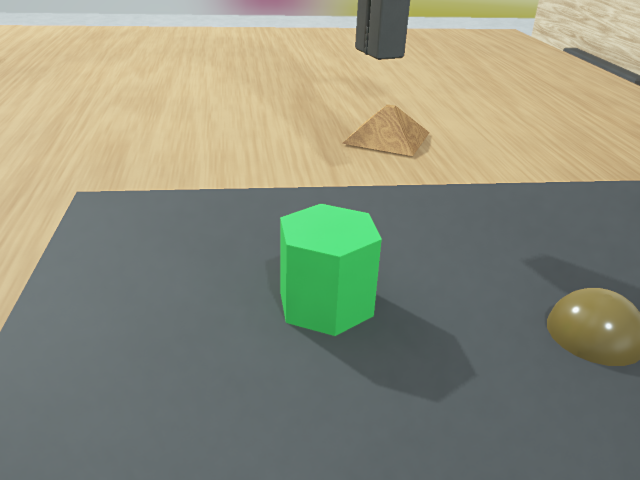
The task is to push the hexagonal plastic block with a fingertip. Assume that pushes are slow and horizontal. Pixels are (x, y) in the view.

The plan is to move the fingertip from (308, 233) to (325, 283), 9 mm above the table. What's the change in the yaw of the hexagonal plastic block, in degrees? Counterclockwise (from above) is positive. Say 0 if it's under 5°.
0
